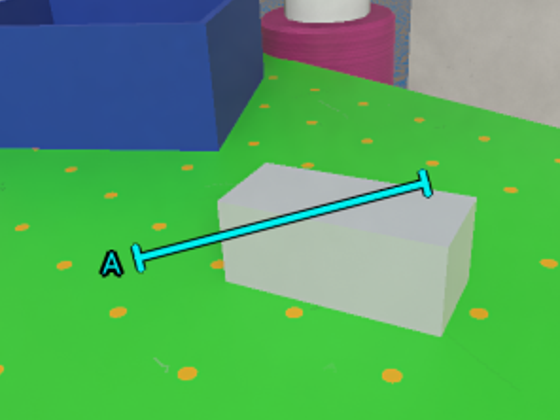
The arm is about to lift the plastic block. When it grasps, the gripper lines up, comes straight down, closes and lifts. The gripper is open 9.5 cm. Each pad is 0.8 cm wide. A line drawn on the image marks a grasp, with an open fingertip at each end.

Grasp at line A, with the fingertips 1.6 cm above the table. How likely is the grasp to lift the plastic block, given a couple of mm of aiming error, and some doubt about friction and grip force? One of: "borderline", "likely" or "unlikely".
likely
